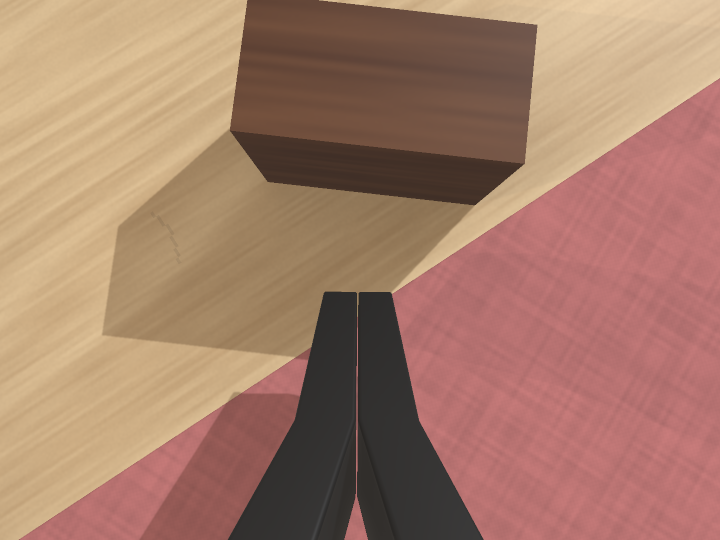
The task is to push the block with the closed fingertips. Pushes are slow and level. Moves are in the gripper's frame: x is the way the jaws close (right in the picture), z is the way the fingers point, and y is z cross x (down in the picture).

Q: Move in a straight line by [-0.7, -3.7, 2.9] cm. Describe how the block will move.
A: It slides, and turns clockwise by about 45° (seen from above).

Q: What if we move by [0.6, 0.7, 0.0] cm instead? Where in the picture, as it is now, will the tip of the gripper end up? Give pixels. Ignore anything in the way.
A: [389, 358]

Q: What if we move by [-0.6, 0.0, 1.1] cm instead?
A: [327, 295]

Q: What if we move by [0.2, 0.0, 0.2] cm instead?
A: [367, 325]

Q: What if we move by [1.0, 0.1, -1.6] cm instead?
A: [425, 406]
